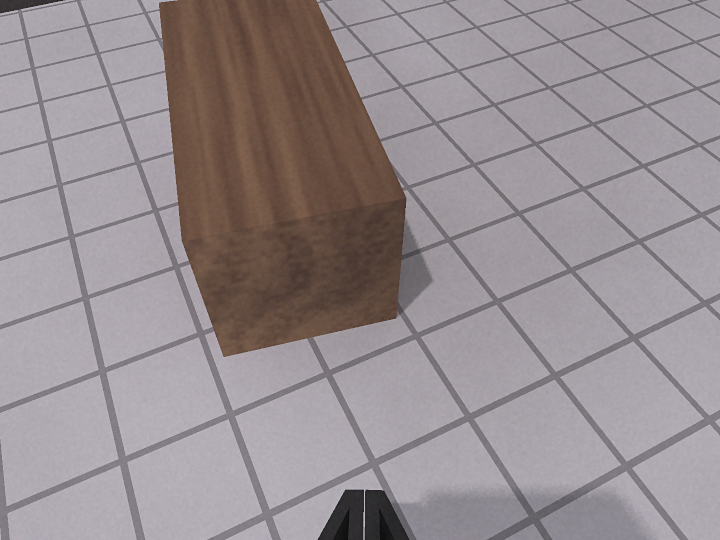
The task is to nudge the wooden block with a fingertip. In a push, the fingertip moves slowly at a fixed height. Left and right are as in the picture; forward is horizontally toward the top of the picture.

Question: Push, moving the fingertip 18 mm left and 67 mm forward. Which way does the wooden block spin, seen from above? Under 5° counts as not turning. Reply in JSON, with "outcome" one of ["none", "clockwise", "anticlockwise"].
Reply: {"outcome": "none"}
